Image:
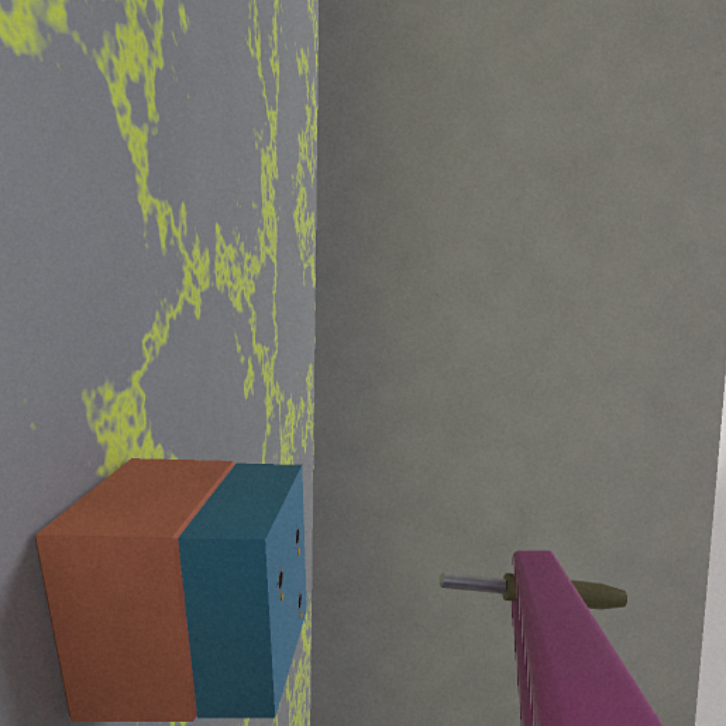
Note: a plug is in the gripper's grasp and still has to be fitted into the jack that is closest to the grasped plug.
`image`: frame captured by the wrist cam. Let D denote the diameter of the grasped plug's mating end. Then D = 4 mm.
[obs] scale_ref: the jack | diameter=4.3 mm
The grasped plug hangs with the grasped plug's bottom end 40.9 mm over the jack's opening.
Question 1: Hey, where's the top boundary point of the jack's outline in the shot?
(281, 571)

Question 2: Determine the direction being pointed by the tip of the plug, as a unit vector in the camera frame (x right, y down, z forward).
[-0.97, -0.15, -0.19]

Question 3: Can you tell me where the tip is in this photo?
(440, 579)

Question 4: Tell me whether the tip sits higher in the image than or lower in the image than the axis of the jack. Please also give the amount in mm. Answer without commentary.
0.6 mm higher

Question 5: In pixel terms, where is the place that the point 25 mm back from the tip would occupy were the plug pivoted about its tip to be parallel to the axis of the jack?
(535, 581)

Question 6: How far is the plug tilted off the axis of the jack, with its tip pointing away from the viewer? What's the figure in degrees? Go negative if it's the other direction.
-9

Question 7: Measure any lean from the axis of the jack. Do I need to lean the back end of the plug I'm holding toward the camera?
Yes.

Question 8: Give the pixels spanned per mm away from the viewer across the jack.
0.8

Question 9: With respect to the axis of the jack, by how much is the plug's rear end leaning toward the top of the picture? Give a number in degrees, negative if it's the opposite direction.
-5

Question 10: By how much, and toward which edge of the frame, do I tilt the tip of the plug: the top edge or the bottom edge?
5° toward the bottom edge

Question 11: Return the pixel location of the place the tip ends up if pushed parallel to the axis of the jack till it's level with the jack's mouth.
(279, 577)

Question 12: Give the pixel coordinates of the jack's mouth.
(280, 579)

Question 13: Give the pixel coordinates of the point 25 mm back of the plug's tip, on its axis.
(530, 589)

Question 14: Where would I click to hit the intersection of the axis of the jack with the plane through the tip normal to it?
(439, 581)
